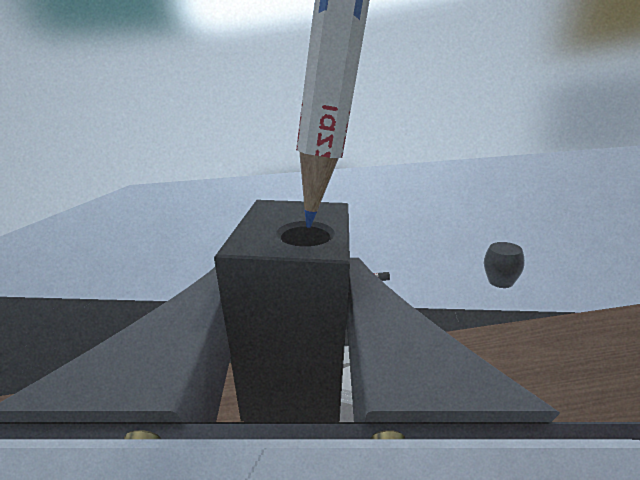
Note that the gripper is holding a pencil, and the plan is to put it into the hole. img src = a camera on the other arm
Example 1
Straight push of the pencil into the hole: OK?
Not yet. Swing the pencil's rear end 8° to the left and 7° toward the viewer, pivoting on its leading end. Move the pencil 1 mm to the left and 3 mm toward the viewer. Then guide it straight in.
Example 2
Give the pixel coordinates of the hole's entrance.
(305, 232)
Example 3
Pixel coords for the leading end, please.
(308, 226)
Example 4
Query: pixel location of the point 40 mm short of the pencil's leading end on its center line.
(335, 44)
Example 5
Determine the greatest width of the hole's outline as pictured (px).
50 px
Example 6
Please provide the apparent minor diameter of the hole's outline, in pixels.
22 px
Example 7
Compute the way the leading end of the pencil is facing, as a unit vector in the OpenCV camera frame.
[-0.15, 0.93, 0.34]
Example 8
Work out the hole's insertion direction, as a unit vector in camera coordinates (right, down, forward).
[-0.01, 0.89, 0.46]
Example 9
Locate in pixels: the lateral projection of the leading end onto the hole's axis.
(305, 231)
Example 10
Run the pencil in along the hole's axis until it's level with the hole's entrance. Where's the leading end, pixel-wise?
(308, 227)
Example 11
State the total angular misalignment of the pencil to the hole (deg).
11°
